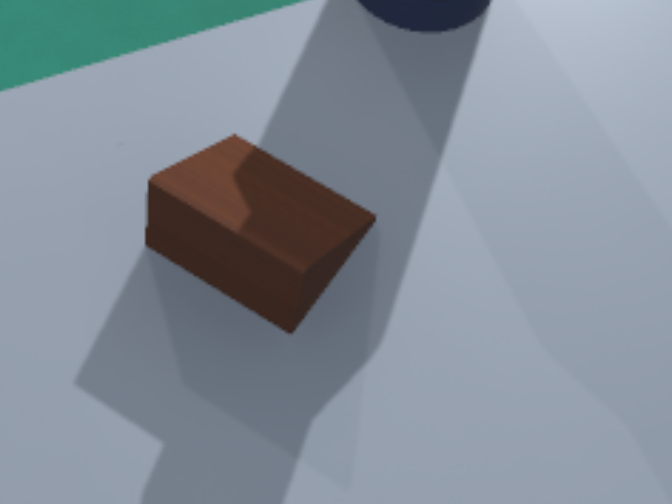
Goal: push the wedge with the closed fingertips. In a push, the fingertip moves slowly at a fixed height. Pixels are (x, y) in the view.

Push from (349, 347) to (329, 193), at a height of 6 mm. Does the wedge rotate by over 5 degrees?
Yes.
